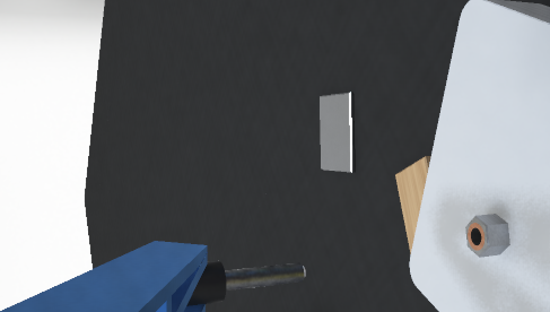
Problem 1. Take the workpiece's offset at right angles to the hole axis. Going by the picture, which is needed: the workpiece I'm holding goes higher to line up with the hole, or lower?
higher
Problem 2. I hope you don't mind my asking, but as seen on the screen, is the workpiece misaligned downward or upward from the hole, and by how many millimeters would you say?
Downward, 3.4 mm
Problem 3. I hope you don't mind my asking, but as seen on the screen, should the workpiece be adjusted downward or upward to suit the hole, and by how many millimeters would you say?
Upward, 3.4 mm
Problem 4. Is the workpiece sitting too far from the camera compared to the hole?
No
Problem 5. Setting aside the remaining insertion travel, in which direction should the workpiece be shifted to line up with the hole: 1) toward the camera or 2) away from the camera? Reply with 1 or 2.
2
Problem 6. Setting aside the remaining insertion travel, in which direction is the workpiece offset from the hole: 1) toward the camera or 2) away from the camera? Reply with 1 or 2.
1
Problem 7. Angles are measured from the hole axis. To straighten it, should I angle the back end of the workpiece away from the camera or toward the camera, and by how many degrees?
Away from the camera, 2 degrees
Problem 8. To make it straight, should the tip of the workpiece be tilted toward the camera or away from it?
The tip should be tilted 2° toward the camera.
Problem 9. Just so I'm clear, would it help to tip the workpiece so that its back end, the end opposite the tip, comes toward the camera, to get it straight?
No
